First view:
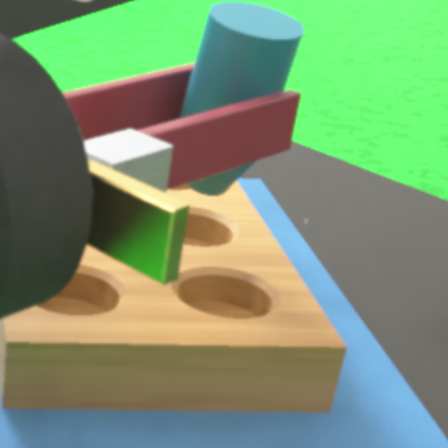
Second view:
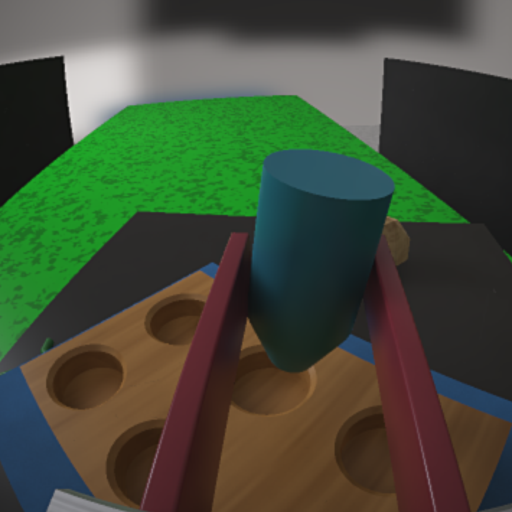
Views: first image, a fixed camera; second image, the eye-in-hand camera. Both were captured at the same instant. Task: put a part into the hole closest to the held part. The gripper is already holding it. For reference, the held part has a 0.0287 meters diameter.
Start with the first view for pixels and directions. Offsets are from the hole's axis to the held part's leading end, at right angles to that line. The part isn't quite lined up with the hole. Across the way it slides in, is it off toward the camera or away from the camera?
toward
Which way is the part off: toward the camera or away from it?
Toward the camera, 12 mm.
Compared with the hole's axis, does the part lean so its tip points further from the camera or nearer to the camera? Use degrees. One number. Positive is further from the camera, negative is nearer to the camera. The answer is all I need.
6
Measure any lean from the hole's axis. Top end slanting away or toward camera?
toward
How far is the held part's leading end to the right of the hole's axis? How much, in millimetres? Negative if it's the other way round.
3
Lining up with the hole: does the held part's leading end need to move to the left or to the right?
Left
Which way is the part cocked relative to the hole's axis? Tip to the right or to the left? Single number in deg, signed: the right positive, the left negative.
-7
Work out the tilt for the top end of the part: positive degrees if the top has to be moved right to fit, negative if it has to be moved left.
-7°
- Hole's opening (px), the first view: (191, 225)
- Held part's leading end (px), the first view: (206, 185)
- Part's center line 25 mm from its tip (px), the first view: (226, 118)
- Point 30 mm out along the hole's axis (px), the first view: (204, 145)
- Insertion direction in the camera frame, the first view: [-0.05, 0.87, 0.49]
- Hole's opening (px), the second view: (267, 377)
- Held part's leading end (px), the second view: (291, 355)
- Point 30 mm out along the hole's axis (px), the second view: (262, 313)
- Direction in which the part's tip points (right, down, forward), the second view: [-0.17, 0.90, 0.41]
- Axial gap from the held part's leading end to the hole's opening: 20 mm
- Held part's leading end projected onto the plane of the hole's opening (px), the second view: (293, 395)
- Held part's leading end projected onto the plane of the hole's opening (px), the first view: (197, 240)
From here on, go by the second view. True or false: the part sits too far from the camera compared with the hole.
False
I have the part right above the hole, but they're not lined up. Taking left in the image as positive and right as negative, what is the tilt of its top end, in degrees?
-9°
